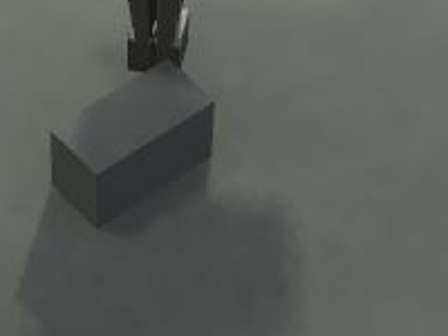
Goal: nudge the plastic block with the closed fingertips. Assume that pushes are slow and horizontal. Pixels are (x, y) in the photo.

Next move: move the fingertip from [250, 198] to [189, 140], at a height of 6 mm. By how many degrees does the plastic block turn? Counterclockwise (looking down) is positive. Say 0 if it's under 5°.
28
